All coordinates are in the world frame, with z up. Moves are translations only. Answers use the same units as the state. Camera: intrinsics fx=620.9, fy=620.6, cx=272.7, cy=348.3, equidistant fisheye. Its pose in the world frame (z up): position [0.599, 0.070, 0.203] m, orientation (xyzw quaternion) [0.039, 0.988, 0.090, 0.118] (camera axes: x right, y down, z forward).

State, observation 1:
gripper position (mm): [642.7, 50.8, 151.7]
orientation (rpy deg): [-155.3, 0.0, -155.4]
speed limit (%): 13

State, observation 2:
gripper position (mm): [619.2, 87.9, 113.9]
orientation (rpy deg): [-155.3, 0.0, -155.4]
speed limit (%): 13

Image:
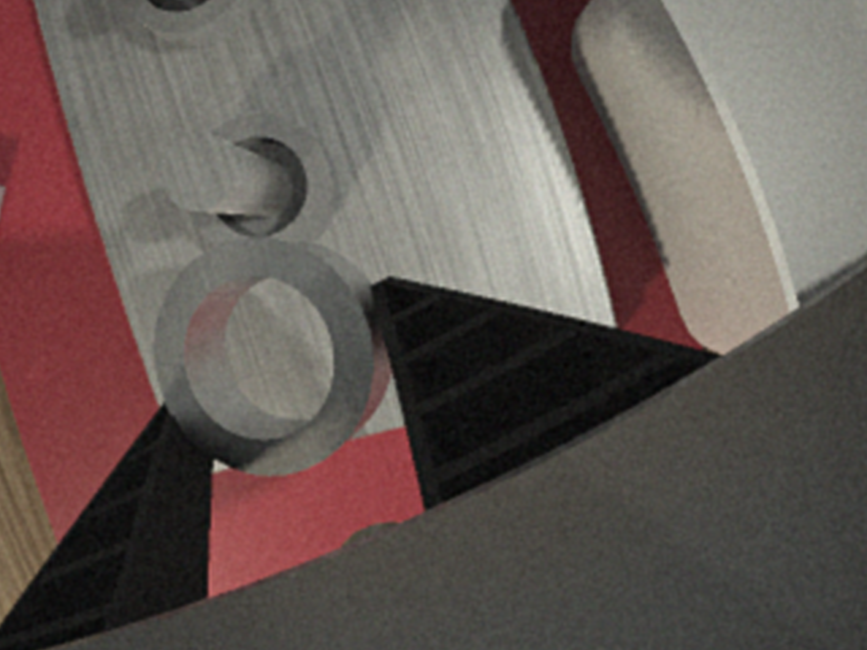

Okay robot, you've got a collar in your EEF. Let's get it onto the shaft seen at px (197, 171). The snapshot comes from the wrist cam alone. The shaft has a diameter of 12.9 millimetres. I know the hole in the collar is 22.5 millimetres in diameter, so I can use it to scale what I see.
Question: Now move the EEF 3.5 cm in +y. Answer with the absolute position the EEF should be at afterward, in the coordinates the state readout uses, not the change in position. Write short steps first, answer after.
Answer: Now at [619.2, 87.9, 113.9]
Move by [0.0, 35.0, 0.0]
x: 619.2 + 0.0 = 619.2
y: 87.9 + 35.0 = 122.9
z: 113.9 + 0.0 = 113.9
Answer: [619.2, 122.9, 113.9]
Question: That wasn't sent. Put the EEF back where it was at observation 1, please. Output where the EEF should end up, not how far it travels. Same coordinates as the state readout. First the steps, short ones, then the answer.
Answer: Now at [619.2, 87.9, 113.9]
Move by [23.5, -37.1, 37.8]
x: 619.2 + 23.5 = 642.7
y: 87.9 - 37.1 = 50.8
z: 113.9 + 37.8 = 151.7
Answer: [642.7, 50.8, 151.7]
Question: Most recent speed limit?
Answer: 13%
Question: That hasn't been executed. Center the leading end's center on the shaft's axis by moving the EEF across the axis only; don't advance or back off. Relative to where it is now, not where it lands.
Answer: [12.9, -29.1, 0.0]
